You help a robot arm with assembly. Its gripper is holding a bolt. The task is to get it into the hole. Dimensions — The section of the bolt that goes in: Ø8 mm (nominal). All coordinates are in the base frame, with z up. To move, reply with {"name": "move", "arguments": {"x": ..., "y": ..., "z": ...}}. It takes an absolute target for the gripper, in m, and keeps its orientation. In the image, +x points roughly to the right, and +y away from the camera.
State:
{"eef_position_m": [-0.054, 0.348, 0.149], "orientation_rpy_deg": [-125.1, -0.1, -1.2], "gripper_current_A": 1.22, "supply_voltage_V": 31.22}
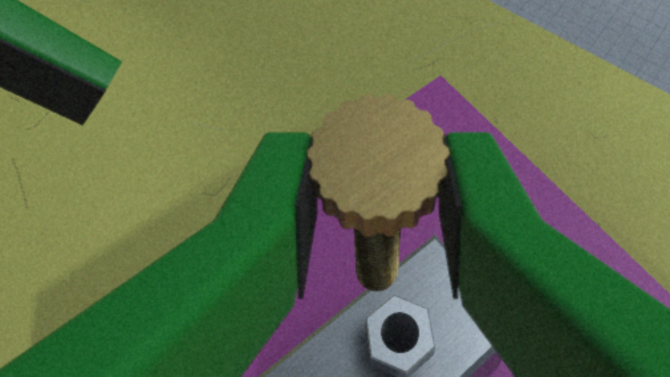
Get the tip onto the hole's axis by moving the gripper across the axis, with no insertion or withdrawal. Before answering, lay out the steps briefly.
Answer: Now at [-0.054, 0.348, 0.149]
Move by [0.006, 0.000, 0.000]
x: -0.054 + 0.006 = -0.048
y: 0.348 + 0.000 = 0.348
z: 0.149 + 0.000 = 0.149
Answer: {"name": "move", "arguments": {"x": -0.048, "y": 0.348, "z": 0.149}}
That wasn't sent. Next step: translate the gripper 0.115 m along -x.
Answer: {"name": "move", "arguments": {"x": -0.169, "y": 0.348, "z": 0.149}}
